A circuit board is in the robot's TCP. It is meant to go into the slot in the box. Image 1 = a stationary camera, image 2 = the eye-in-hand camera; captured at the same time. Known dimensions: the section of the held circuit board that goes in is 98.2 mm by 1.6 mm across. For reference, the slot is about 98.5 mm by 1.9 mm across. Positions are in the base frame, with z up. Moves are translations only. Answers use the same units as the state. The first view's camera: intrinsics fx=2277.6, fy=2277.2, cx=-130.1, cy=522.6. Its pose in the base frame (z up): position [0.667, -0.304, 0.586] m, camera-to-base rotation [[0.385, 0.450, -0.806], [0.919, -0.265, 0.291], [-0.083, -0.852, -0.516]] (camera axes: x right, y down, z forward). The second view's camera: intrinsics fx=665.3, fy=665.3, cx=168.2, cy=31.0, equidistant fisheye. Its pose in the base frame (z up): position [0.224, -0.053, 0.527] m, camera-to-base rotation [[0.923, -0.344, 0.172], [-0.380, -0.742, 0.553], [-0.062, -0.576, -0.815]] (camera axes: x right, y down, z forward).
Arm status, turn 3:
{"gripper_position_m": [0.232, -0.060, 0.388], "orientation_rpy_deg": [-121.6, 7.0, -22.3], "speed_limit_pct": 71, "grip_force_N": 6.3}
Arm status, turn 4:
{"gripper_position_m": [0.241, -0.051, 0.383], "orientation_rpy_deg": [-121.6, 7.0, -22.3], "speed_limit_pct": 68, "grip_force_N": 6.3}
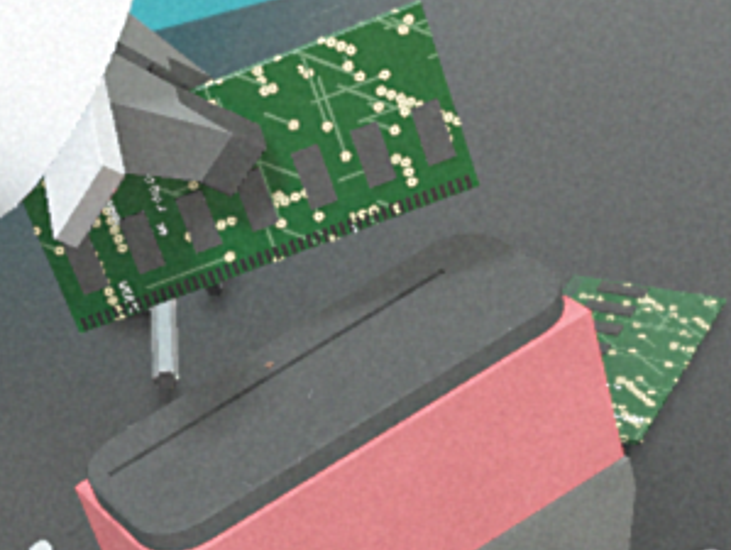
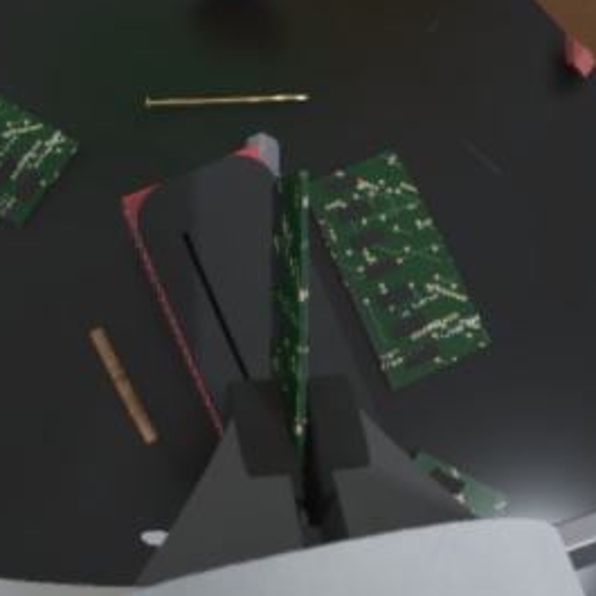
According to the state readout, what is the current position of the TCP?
[0.241, -0.051, 0.383]
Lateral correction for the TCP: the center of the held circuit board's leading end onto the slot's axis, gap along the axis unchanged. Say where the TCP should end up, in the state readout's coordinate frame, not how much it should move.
[0.237, -0.057, 0.381]
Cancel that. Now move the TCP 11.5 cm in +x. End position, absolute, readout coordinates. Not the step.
[0.356, -0.051, 0.383]
